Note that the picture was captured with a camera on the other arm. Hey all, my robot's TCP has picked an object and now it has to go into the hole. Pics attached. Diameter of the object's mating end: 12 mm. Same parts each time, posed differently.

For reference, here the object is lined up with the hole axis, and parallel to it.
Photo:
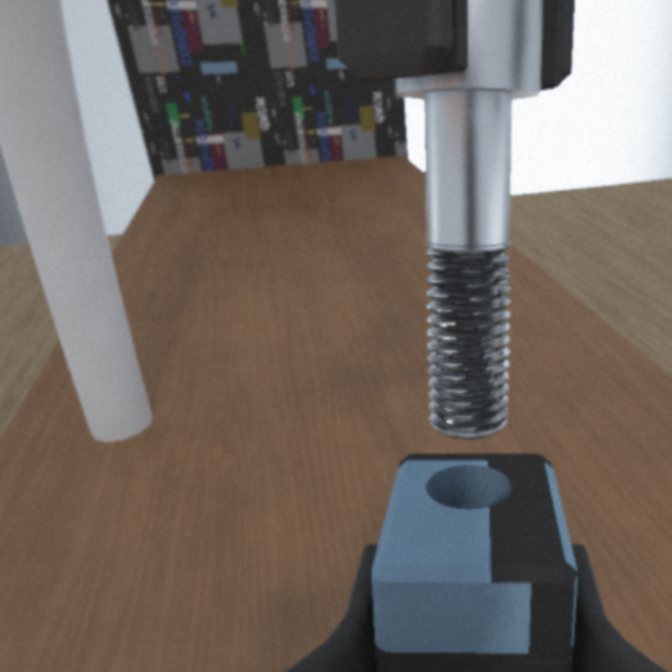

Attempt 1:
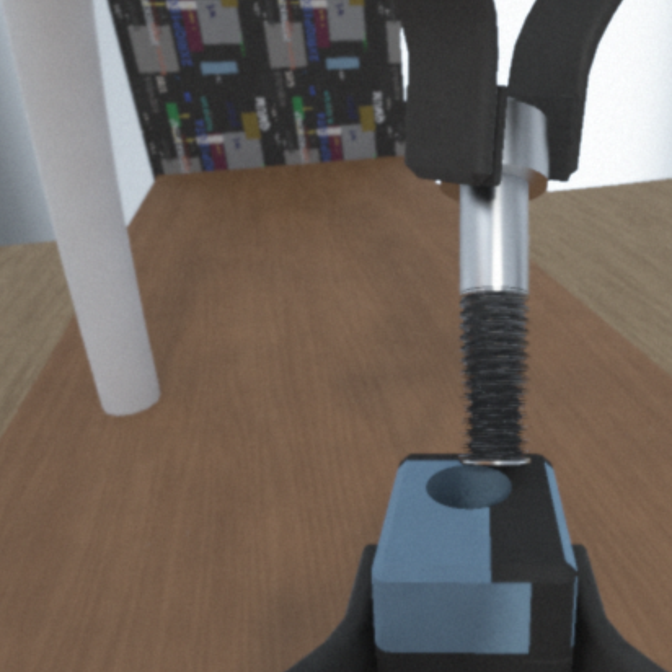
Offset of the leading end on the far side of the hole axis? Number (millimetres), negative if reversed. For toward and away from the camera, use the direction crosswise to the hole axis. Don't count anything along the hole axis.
2.7
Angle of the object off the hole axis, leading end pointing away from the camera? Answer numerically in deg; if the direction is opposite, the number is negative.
-25
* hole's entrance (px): (468, 485)

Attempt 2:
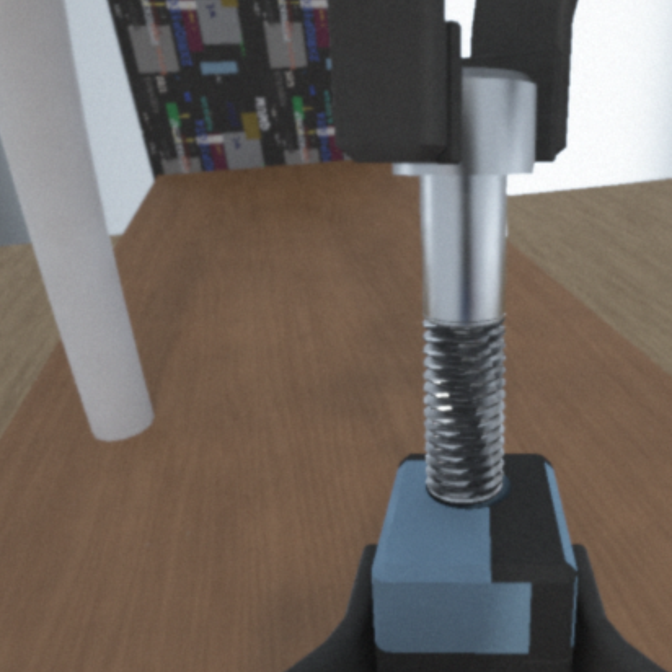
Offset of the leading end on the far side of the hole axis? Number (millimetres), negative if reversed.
-1.6
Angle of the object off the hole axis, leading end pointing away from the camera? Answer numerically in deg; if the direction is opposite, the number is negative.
0
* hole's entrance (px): (468, 485)

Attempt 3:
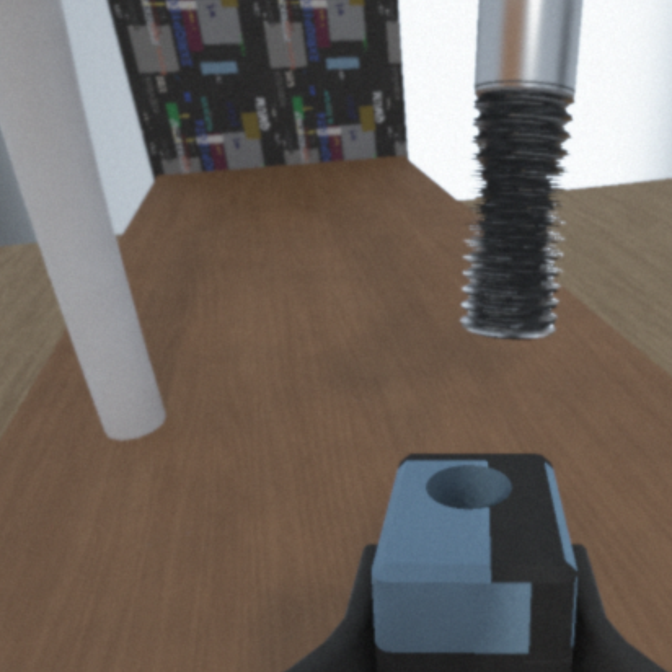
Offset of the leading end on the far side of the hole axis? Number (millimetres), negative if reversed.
-12.5
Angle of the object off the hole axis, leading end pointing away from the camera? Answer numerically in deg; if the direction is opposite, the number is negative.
-5
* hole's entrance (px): (468, 485)

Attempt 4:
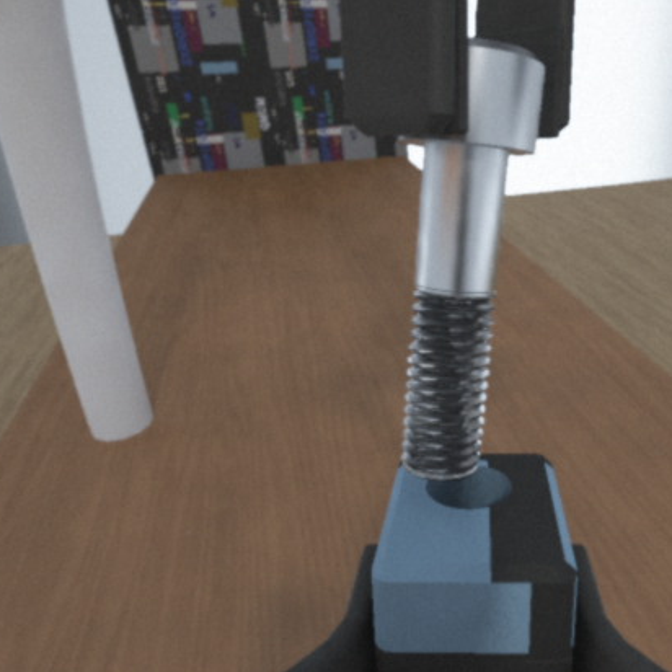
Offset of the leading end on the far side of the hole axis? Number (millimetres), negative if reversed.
-1.4
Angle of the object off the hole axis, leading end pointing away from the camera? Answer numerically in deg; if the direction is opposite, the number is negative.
-3
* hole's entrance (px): (468, 485)

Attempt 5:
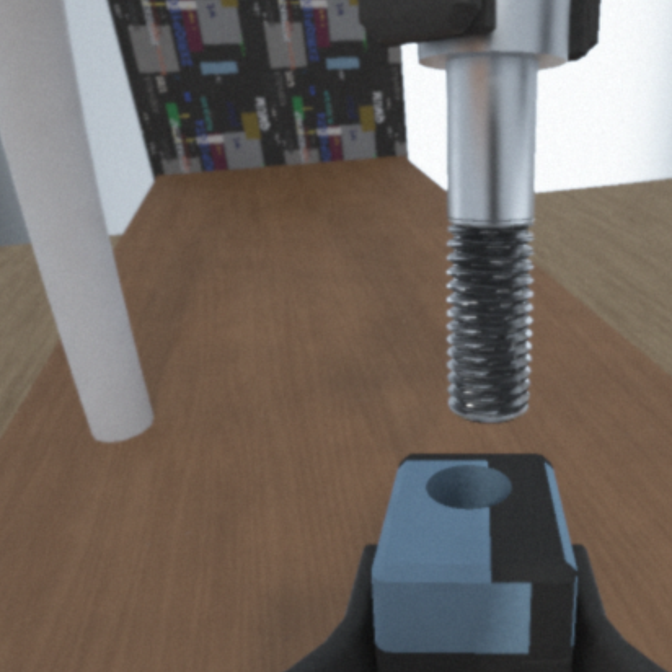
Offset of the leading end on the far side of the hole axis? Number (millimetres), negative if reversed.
-2.2
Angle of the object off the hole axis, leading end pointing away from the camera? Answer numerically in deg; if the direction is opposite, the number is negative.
0
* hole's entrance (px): (468, 485)

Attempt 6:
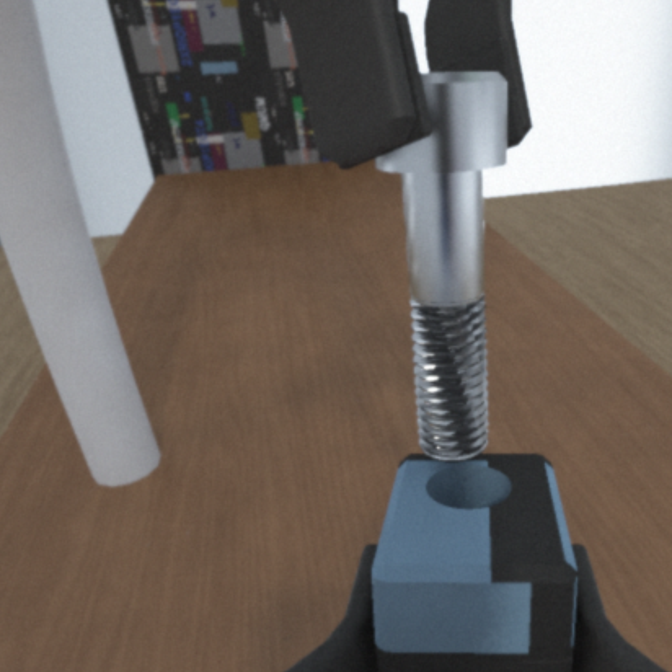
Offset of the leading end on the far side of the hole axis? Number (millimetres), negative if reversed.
9.9
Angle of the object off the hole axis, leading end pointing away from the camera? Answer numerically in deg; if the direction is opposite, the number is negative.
6
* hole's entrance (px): (468, 485)

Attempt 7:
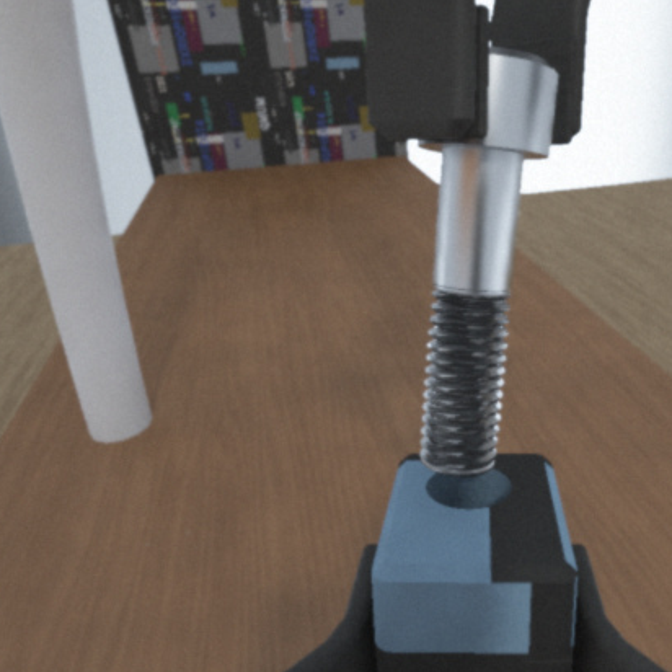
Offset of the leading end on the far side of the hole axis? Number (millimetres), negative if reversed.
0.6
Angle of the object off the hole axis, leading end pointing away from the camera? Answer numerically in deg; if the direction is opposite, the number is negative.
-5
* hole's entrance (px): (468, 485)
